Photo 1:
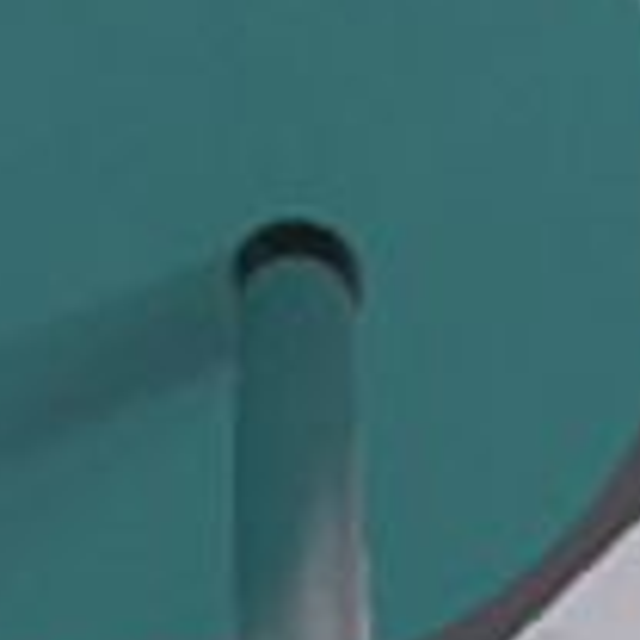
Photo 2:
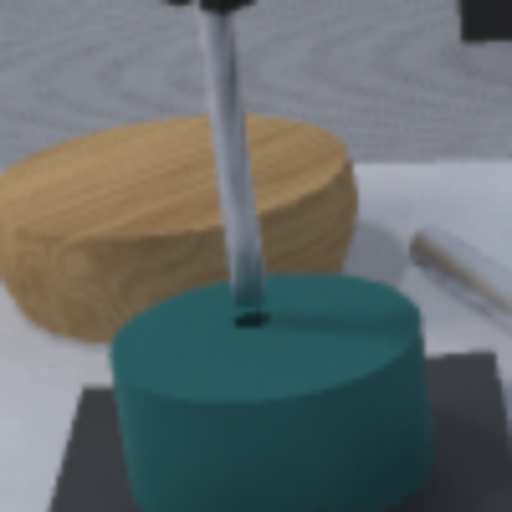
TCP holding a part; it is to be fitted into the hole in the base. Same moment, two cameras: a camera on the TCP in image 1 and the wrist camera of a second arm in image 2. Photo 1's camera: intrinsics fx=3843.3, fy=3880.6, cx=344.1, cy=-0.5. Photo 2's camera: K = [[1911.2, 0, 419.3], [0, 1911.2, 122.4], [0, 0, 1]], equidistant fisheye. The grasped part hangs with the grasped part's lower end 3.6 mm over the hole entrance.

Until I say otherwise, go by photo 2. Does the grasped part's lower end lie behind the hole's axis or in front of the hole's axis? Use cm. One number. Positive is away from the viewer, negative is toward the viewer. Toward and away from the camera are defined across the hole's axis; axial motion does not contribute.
0.00
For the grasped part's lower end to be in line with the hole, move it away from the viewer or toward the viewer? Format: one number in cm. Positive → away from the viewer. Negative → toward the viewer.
0.00
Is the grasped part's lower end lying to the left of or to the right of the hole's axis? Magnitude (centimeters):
0.00 cm
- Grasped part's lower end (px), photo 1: (294, 310)
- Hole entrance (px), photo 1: (293, 282)
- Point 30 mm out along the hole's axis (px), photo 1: (298, 557)
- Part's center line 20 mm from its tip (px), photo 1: (297, 491)
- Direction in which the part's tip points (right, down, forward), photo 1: [-0.02, -0.34, 0.94]
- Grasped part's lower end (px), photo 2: (250, 300)
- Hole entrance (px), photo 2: (253, 319)
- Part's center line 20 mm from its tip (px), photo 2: (237, 194)
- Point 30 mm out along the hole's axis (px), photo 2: (232, 158)
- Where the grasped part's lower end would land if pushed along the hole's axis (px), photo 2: (253, 319)
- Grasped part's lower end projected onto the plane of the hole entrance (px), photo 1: (293, 282)
